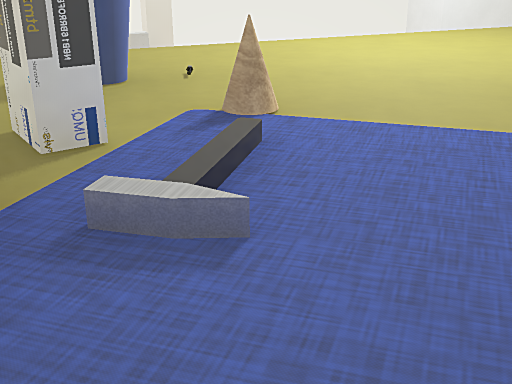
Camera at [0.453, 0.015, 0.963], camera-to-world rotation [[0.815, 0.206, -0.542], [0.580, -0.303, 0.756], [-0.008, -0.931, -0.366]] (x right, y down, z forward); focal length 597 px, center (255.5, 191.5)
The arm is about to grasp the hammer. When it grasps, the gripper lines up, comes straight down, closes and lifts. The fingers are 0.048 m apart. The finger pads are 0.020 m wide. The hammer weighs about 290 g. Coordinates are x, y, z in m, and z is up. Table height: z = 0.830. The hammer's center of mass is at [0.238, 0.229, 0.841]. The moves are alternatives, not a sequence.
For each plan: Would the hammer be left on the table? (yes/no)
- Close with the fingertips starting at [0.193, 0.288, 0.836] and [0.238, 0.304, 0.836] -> no
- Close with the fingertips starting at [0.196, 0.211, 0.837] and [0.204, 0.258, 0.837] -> yes
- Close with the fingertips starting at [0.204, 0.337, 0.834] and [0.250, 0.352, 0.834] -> yes
